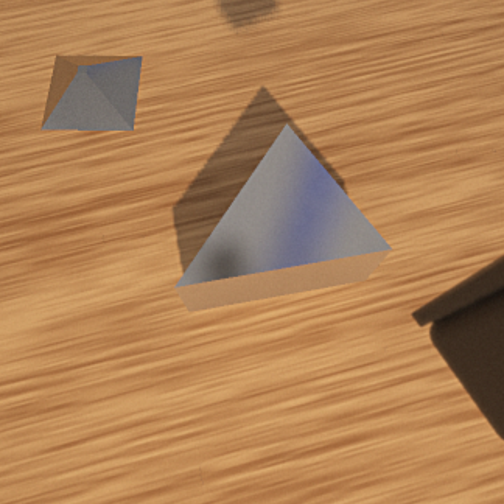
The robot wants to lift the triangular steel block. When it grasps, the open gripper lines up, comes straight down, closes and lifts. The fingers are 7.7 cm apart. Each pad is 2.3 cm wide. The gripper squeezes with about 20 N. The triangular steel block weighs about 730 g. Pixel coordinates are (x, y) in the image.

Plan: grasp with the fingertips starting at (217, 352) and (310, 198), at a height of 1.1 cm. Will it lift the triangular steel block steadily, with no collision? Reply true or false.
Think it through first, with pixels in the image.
Way in: a finger hits the triangular steel block at (295, 147).
Answer: false
